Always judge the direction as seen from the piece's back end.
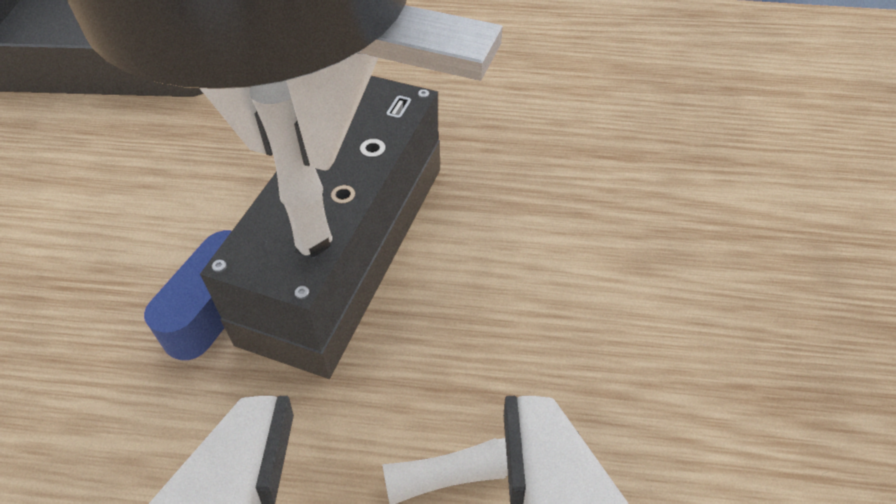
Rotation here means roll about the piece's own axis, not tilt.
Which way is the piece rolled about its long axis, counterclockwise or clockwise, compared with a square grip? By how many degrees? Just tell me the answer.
30° clockwise
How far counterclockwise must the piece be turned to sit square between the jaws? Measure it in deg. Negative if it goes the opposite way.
30
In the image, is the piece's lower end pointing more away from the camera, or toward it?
away
